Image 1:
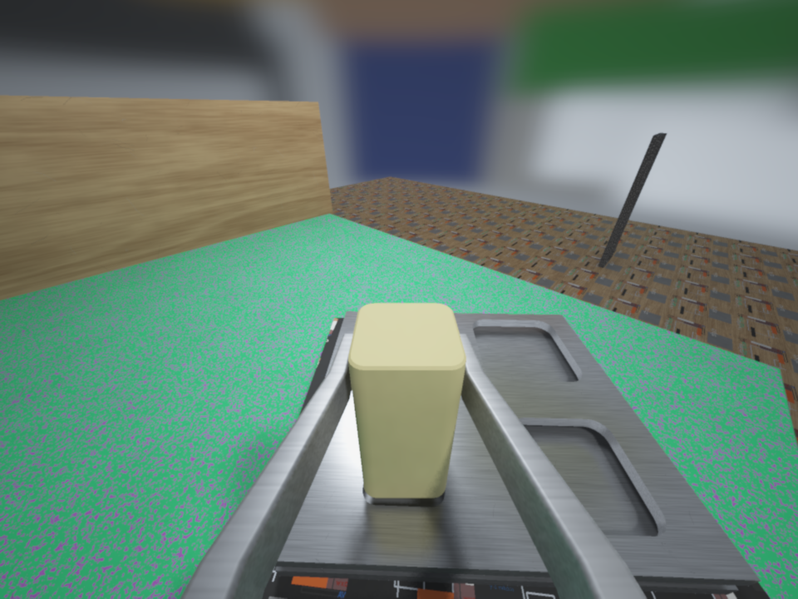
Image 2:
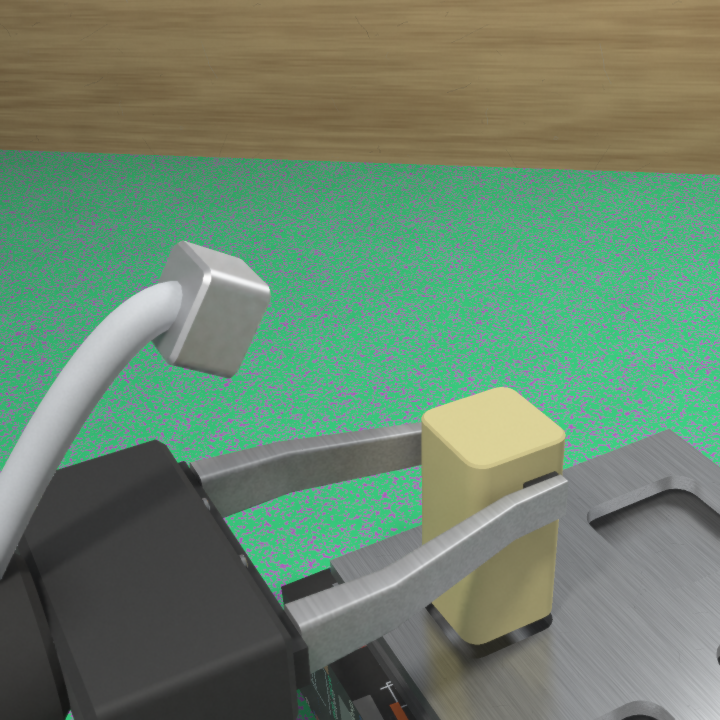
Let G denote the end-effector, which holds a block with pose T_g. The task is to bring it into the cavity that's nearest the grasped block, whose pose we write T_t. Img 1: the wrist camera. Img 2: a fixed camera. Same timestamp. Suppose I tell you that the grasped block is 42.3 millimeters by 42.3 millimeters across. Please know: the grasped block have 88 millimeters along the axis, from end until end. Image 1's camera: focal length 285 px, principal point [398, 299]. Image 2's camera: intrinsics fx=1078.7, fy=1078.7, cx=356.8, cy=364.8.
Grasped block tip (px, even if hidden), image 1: [404, 456]
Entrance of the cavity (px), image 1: [404, 462]
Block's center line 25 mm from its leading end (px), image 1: [404, 428]
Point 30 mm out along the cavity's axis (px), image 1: [404, 431]
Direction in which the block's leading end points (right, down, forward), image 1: [0.00, 0.86, 0.51]
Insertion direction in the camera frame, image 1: [0.00, 0.83, 0.55]
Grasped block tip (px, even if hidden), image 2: [486, 598]
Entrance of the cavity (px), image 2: [486, 608]
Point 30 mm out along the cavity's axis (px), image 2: [485, 555]
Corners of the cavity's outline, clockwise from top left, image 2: [415, 595], [502, 559], [560, 623], [468, 664]
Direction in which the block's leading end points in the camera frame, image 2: [0.04, 0.85, 0.52]
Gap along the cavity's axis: 5.8 mm
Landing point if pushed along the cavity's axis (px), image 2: [486, 609]
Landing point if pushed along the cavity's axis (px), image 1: [404, 462]
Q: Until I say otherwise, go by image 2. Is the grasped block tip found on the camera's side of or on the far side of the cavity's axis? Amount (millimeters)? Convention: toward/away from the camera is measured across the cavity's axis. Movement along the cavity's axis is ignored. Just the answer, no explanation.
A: 0.0 mm
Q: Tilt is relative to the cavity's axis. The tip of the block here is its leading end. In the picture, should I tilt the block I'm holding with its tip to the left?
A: No
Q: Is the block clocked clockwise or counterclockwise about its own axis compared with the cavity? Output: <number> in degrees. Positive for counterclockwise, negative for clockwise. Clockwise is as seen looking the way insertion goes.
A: 2
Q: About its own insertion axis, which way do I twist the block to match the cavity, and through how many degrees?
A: Clockwise, through 2 degrees.
